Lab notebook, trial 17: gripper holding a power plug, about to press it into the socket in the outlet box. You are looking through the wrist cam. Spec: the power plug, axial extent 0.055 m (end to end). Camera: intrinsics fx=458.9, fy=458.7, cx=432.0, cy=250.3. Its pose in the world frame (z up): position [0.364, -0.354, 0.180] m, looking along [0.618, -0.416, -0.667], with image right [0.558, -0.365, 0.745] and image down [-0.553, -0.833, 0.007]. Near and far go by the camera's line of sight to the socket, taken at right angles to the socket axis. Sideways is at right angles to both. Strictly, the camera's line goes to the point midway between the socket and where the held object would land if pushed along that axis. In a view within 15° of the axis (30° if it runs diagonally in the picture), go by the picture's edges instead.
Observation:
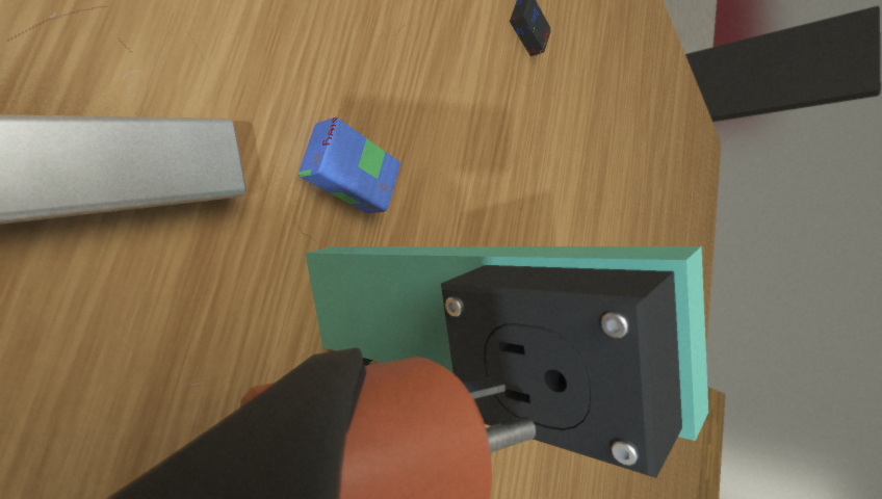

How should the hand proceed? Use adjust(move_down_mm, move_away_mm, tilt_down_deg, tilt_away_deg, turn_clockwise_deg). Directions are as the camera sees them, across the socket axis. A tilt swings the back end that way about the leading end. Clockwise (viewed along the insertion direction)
adjust(-3.8, -4.0, 19, -7, 0)
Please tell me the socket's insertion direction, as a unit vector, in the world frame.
[0.93, -0.36, 0.00]
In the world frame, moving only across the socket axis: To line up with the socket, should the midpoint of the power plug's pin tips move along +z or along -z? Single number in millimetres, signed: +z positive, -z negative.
0.2
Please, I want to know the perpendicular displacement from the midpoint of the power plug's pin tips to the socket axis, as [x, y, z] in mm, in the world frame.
[2.0, 5.1, 0.2]
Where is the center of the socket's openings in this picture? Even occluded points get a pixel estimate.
(532, 376)
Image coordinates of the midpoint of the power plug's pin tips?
(511, 417)
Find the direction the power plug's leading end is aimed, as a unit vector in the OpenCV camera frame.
[0.86, -0.04, 0.50]
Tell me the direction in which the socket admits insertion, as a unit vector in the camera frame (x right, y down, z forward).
[0.65, -0.21, 0.73]
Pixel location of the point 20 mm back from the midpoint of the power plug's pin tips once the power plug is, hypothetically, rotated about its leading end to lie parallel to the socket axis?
(457, 466)
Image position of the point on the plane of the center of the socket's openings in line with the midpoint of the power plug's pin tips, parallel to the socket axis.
(534, 397)
